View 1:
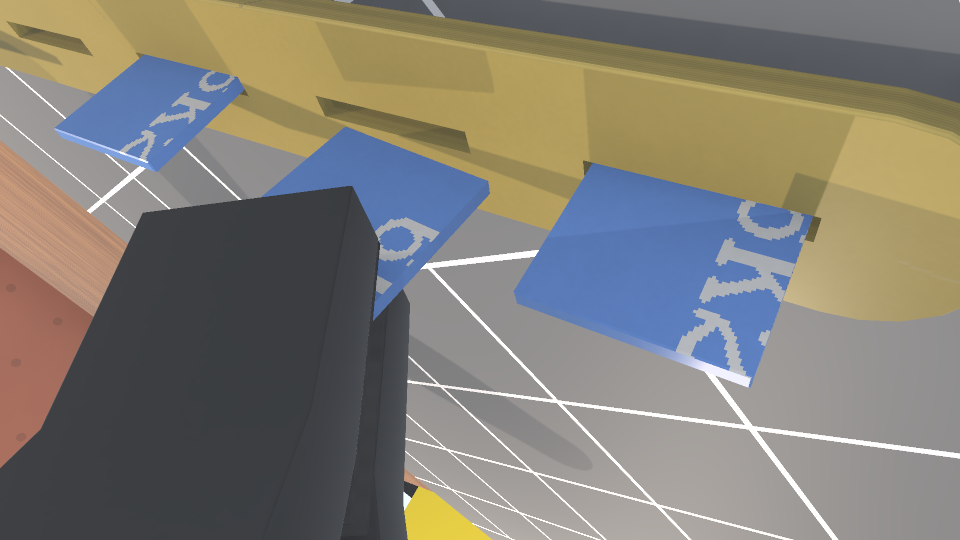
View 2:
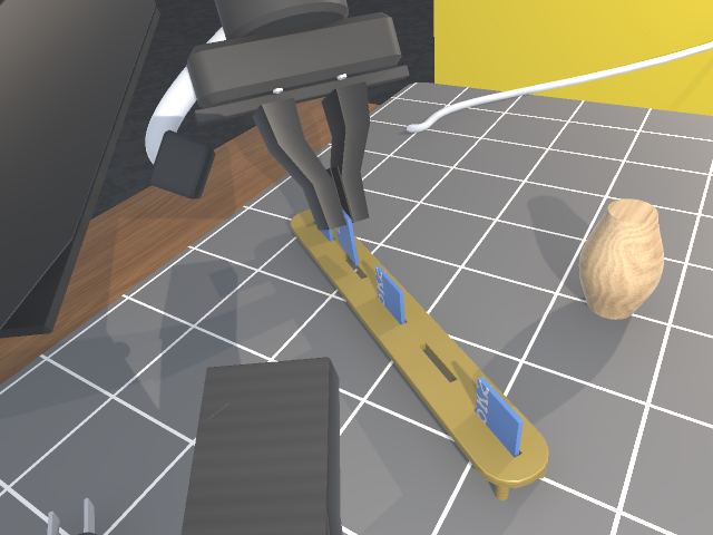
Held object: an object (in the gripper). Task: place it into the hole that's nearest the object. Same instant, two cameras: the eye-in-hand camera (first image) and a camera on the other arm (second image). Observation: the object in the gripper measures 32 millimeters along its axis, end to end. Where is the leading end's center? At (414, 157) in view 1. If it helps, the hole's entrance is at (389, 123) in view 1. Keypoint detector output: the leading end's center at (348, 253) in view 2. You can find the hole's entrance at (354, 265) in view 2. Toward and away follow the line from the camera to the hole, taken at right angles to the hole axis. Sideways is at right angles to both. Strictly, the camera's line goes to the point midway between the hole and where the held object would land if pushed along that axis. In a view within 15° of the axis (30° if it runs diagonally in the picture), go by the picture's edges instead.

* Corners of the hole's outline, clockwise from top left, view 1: (315, 95), (464, 131), (470, 153), (325, 116)
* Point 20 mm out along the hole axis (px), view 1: (300, 226)
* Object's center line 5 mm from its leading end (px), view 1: (390, 180)
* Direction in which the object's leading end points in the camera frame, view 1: [0.57, -0.67, 0.48]
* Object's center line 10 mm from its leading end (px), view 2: (346, 239)
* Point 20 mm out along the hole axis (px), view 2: (350, 236)
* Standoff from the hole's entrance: 4 mm
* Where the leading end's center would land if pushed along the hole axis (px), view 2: (349, 259)
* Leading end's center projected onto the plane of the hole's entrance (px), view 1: (431, 136)

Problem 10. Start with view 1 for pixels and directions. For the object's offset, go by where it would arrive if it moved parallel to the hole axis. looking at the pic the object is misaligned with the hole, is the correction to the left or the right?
to the left

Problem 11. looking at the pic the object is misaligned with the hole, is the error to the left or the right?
to the right

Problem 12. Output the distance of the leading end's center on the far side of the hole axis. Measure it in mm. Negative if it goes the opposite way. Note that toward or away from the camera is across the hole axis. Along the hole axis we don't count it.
-4

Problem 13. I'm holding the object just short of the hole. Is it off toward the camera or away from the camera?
It's off toward the camera.

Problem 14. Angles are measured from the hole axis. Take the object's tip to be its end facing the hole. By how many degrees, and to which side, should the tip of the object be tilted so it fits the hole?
6° to the left

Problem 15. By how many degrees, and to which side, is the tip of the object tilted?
6° to the right

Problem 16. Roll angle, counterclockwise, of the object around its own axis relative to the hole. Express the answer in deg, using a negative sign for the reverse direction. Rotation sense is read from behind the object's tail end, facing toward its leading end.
-2

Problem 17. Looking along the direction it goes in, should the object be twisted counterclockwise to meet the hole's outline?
Yes.

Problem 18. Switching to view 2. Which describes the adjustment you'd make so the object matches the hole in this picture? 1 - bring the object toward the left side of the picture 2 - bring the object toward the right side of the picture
2

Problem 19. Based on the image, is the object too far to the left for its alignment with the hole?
Yes
